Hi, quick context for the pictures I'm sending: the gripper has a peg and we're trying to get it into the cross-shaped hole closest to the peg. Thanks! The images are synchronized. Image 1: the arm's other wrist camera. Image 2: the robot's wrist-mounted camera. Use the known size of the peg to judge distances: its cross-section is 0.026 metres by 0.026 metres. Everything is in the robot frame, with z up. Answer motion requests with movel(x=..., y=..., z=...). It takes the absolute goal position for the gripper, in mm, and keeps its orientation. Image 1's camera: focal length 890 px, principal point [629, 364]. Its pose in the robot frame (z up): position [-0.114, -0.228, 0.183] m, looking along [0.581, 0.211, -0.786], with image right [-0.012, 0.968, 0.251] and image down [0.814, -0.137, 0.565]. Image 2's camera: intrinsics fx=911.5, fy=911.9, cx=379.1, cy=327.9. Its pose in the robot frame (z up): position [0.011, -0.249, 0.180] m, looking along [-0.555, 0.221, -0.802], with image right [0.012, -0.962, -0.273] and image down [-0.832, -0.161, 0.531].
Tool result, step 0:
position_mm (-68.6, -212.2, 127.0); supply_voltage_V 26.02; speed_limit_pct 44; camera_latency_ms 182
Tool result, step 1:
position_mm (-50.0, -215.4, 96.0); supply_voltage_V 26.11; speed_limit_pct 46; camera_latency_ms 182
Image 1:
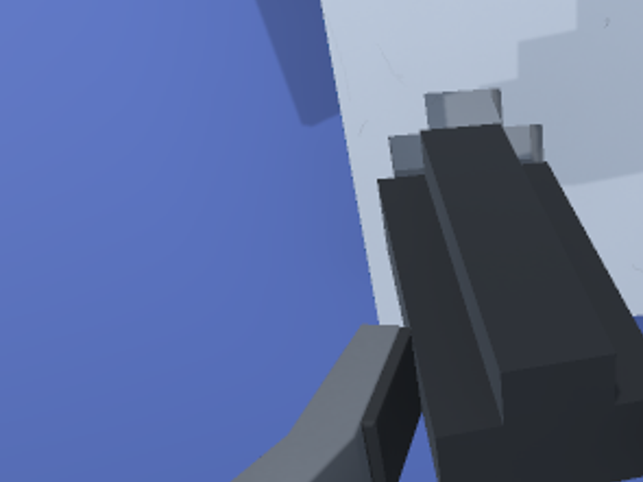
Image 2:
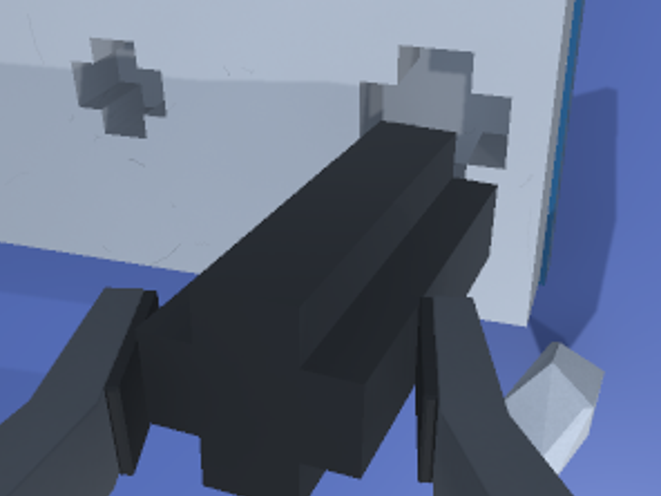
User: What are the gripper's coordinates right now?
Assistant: (-50.0, -215.4, 96.0)

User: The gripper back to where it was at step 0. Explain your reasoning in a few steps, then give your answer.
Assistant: Now at (-50.0, -215.4, 96.0)
Move by (-18.6, 3.2, 31.0)
x: -50.0 - 18.6 = -68.6
y: -215.4 + 3.2 = -212.2
z: 96.0 + 31.0 = 127.0
Answer: movel(x=-68.6, y=-212.2, z=127.0)

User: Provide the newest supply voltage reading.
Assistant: 26.11 V

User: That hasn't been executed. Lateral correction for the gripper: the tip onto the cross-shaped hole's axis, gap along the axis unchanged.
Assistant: movel(x=-46.2, y=-212.6, z=96.0)
